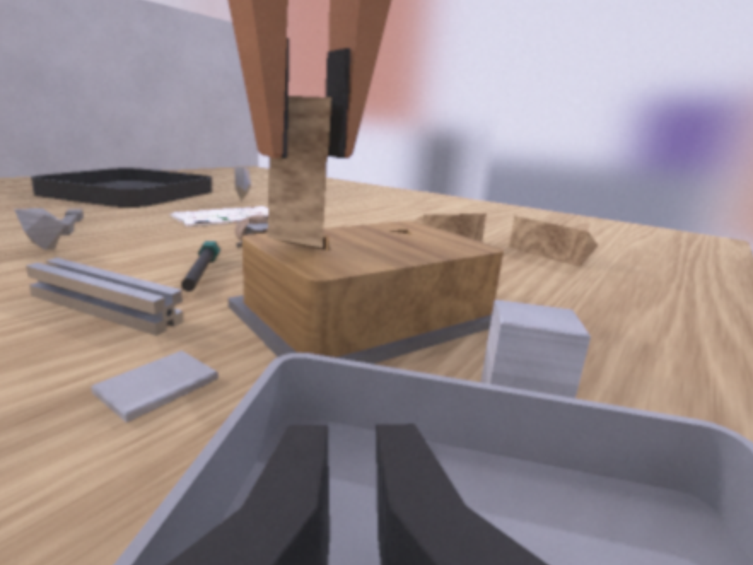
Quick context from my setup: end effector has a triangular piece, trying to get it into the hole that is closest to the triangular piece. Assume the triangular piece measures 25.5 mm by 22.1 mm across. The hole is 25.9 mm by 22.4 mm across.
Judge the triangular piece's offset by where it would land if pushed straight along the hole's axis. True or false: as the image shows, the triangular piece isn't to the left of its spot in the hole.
False
